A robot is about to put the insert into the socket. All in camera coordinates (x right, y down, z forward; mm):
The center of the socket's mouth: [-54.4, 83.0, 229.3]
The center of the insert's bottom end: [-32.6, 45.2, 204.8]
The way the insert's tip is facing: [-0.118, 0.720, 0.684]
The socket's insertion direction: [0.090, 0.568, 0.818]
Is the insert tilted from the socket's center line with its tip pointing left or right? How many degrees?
12 degrees left
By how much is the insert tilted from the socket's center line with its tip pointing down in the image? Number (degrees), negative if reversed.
12
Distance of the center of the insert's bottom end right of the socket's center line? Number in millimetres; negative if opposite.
25.5
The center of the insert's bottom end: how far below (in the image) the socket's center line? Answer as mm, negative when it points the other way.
-17.1
